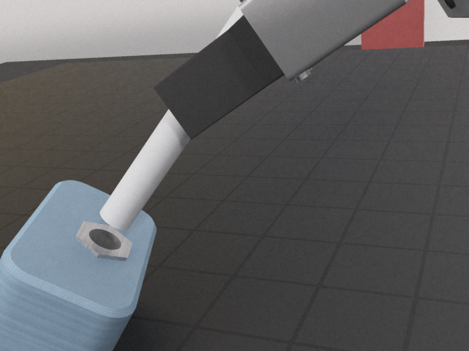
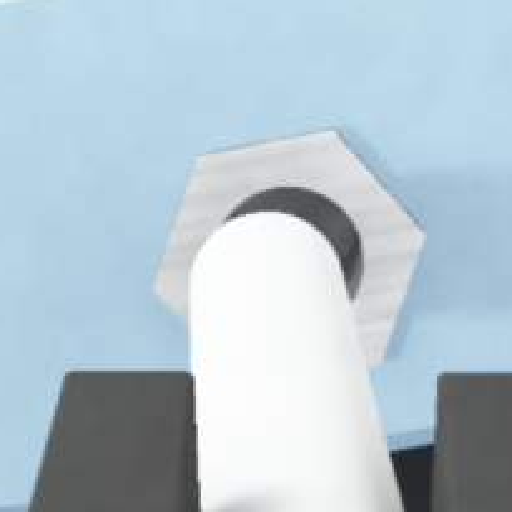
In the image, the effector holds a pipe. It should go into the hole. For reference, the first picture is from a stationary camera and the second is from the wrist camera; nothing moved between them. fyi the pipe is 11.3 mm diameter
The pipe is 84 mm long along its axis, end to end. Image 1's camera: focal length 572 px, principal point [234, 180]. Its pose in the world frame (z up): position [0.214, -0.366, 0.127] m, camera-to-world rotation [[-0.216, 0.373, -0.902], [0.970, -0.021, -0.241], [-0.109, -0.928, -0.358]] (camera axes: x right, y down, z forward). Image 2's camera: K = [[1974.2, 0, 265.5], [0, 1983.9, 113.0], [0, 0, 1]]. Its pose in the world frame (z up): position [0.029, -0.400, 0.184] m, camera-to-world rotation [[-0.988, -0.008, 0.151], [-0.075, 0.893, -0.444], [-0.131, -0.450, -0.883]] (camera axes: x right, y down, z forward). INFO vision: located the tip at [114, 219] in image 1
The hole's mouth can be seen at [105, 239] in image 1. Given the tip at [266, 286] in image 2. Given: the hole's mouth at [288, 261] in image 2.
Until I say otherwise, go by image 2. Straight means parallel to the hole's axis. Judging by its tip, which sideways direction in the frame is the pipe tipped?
Left

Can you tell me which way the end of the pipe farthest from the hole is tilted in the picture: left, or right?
Right

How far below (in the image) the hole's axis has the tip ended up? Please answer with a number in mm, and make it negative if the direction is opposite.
0

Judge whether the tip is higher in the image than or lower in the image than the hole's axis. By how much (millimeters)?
0 mm

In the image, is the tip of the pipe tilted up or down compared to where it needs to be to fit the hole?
up
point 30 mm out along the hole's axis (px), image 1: [140, 167]
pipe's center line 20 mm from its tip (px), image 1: [145, 173]
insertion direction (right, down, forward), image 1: [-0.47, 0.83, 0.31]
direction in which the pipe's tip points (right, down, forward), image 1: [-0.57, 0.78, 0.25]
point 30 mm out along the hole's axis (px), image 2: [282, 351]
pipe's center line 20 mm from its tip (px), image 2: [280, 383]
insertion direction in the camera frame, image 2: [0.02, -0.11, 0.99]
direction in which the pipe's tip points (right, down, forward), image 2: [-0.04, -0.23, 0.97]
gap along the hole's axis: 9 mm
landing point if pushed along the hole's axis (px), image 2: [269, 262]
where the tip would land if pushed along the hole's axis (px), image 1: [103, 240]
